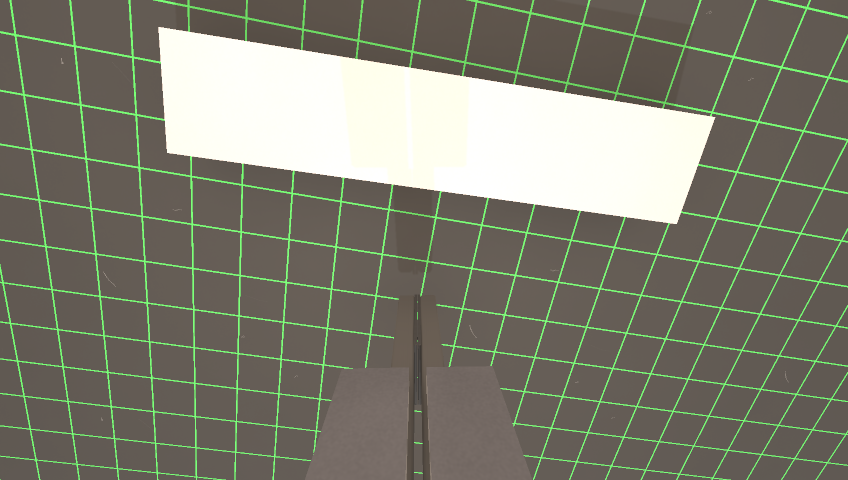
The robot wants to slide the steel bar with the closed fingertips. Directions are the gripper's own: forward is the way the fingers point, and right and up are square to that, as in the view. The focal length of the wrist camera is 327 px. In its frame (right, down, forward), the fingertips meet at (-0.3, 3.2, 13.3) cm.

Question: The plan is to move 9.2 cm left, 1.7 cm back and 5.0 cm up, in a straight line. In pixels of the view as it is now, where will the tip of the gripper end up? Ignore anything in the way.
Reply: (118, 207)

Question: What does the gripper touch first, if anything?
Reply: Nothing
